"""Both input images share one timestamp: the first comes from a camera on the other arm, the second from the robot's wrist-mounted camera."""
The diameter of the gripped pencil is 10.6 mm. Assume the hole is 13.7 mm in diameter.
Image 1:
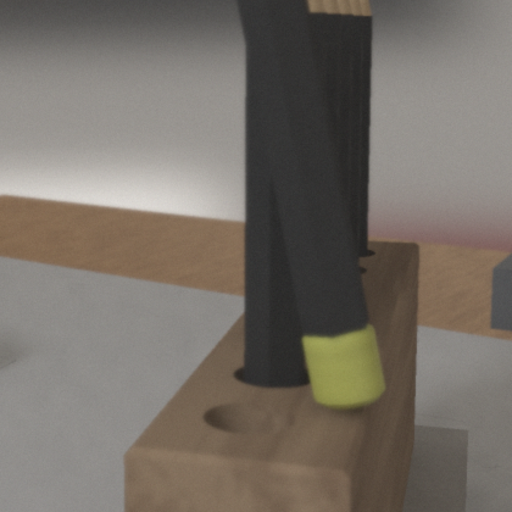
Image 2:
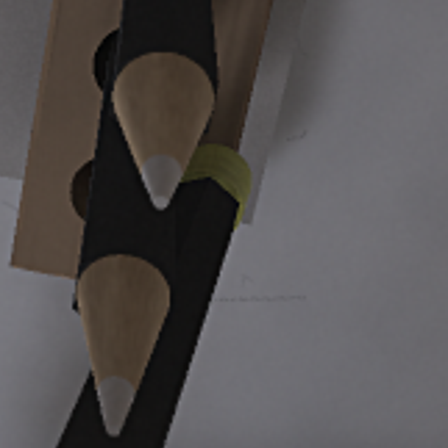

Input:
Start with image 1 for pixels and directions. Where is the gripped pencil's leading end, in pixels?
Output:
x=350, y=398

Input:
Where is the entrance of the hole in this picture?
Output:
x=248, y=418

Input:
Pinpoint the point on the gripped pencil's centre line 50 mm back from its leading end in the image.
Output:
x=287, y=74

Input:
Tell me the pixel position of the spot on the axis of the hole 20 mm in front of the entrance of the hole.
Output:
x=249, y=287

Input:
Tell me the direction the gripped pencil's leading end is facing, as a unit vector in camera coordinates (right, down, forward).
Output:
[0.21, 0.97, 0.11]

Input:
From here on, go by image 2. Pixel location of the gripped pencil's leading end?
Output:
x=216, y=173

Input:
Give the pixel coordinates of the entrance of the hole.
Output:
x=114, y=194

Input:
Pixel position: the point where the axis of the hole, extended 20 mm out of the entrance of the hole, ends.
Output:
x=107, y=264

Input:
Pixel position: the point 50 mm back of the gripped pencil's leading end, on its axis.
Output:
x=139, y=374

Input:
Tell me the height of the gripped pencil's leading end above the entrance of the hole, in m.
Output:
0.0019 m

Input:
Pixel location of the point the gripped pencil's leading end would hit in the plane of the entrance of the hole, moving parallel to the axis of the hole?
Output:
x=216, y=168

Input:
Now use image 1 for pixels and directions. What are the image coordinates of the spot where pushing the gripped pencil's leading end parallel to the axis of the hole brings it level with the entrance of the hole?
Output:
x=350, y=410

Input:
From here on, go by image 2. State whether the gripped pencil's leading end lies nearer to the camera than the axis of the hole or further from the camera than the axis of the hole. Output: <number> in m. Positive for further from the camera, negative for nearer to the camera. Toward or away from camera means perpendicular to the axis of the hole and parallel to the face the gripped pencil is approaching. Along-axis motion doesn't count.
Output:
-0.0053

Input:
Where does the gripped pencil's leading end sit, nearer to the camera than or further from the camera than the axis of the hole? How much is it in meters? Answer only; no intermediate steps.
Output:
Nearer, 0.0053 m

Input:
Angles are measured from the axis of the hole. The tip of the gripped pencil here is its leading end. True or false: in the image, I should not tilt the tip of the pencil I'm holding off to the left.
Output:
False

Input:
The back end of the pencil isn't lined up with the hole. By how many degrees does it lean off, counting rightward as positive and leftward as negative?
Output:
-12°

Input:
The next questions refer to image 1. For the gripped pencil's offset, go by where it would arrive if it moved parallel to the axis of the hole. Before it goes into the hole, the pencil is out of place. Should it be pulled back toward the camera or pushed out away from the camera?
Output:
Pulled back

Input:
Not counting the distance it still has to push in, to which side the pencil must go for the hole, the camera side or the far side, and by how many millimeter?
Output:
To the camera side, 5.6 mm.
